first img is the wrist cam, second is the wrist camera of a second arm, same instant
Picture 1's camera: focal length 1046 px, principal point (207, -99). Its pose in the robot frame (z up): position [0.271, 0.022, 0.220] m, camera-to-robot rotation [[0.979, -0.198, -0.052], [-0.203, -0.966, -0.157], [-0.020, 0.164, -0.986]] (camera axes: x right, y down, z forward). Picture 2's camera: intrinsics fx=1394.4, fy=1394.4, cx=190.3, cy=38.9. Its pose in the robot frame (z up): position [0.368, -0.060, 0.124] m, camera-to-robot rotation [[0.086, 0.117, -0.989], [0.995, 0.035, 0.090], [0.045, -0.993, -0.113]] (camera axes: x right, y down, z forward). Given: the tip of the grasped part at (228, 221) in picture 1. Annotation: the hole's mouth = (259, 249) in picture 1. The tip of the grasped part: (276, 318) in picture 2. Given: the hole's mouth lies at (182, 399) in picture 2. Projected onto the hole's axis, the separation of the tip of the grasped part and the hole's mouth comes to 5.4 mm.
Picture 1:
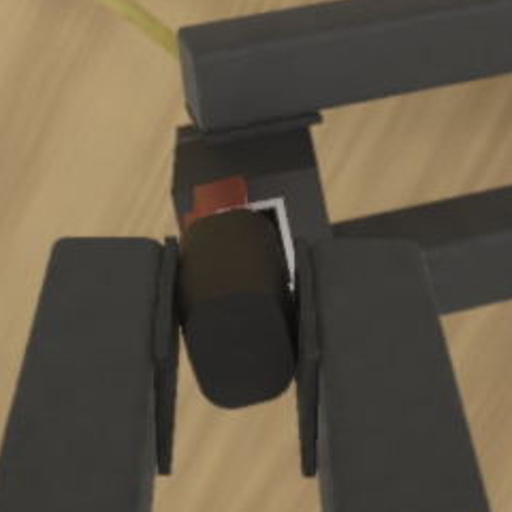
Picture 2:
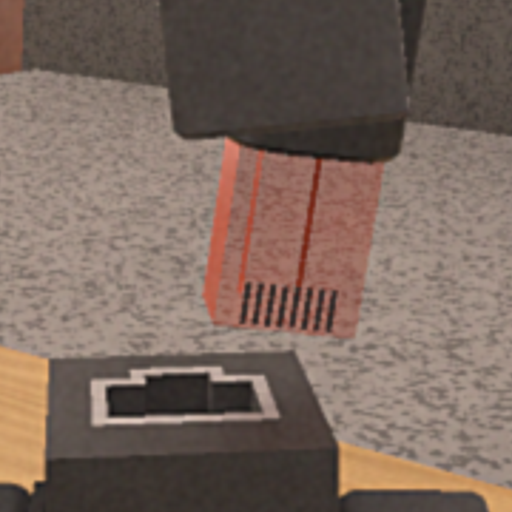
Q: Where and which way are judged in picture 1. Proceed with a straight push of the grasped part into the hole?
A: No. Tilt the grasped part's tail end 8° away from the camera, pivoting on its tip. Roll it 2° clockwise, as seen from its tail end. Move the grasped part 4.0 mm right and 7.5 mm away from the camera. Then push it straight in.
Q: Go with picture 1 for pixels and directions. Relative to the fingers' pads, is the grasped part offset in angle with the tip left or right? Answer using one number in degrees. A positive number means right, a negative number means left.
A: -2
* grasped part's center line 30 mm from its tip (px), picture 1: (238, 327)
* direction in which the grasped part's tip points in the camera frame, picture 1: [-0.01, -0.06, 1.00]
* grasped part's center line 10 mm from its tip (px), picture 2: (295, 201)
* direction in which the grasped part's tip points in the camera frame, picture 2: [-0.14, 0.98, 0.16]
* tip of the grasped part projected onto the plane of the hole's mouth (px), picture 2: (276, 382)
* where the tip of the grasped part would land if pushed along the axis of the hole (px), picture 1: (227, 201)
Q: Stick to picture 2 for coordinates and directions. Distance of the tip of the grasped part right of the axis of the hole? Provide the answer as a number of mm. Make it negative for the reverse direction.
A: 7.6
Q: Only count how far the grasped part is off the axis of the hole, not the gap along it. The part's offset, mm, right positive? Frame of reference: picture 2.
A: 7.6 mm
